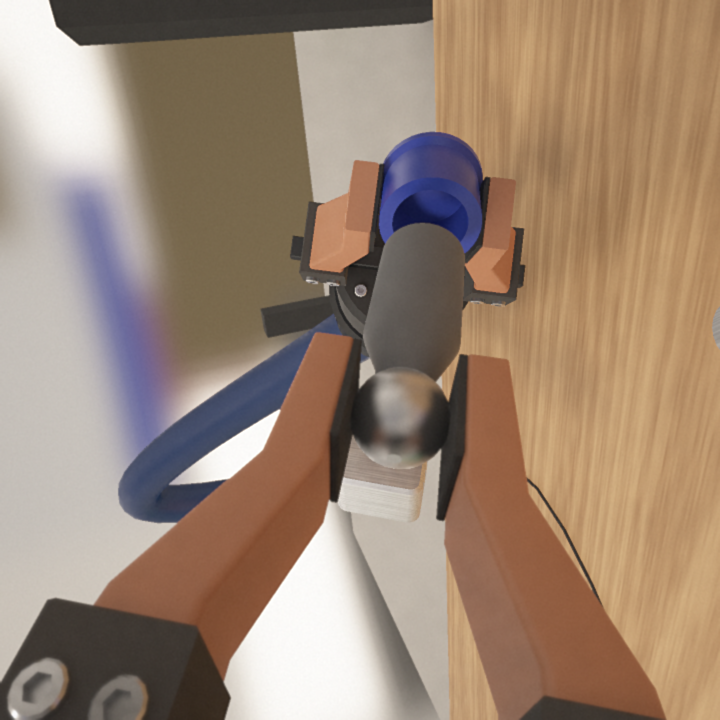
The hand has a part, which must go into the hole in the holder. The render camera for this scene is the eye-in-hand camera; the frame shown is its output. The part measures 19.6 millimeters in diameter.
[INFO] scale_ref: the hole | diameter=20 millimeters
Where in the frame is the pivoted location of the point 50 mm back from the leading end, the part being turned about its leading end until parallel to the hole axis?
(419, 429)

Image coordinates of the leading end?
(423, 258)

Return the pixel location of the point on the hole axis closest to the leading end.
(429, 265)

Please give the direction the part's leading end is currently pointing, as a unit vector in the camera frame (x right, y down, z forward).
[0.17, -0.69, 0.70]

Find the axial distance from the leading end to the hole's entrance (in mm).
18.0 mm

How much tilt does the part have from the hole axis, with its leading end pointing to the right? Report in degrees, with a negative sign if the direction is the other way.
4

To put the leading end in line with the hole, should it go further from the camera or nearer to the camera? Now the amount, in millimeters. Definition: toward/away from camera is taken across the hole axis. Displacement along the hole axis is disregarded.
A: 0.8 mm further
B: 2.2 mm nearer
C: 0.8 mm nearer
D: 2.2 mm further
D

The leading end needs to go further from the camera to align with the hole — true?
yes

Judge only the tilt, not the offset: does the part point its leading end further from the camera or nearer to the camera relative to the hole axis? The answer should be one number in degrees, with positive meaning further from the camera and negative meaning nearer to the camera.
2

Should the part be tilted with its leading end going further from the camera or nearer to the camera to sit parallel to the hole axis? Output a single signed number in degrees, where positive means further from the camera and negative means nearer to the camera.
-2

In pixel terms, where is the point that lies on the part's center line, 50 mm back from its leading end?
(399, 421)

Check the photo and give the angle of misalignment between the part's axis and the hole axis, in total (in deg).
5°
